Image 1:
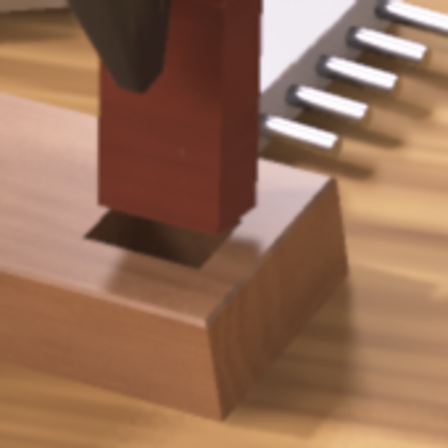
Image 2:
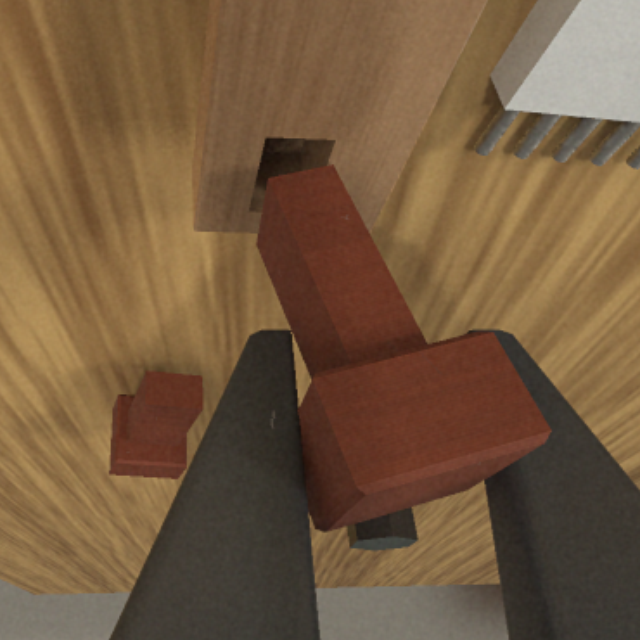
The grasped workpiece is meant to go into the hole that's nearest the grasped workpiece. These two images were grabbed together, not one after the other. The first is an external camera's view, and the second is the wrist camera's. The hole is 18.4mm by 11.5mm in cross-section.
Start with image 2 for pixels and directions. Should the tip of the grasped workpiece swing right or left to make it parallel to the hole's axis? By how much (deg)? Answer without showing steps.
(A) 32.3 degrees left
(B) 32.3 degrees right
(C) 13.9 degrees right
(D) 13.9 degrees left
C
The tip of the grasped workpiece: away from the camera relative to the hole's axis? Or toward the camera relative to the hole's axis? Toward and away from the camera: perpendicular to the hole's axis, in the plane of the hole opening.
Away
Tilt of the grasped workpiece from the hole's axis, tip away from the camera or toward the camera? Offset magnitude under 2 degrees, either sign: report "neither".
Toward
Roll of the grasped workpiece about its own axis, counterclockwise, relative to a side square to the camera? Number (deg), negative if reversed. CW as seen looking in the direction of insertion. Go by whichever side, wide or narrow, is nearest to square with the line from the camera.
-23.5
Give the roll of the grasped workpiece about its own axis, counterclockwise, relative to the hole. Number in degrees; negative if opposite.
3.5
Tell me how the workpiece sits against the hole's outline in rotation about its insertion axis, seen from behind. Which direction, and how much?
Counterclockwise, 3.5 degrees
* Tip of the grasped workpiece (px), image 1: (177, 205)
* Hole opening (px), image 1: (162, 229)
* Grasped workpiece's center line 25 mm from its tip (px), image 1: (181, 31)
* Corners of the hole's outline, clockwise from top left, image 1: (126, 190), (242, 220), (199, 269), (82, 238)
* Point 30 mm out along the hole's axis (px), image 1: (131, 45)
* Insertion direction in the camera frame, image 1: [0.06, 0.73, 0.68]
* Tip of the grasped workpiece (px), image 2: (292, 207)
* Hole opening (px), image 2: (289, 178)
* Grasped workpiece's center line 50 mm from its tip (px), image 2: (421, 488)
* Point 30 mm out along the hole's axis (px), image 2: (309, 328)
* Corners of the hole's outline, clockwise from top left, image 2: (265, 137), (335, 140), (309, 214), (248, 212)
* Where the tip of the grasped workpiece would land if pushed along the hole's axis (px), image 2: (289, 188)
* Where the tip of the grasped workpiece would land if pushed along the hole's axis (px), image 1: (181, 231)
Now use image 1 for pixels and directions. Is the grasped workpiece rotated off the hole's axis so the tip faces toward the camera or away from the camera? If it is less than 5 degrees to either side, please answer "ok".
Toward
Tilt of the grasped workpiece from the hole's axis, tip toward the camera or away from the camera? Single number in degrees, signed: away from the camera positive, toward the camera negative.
-11.4
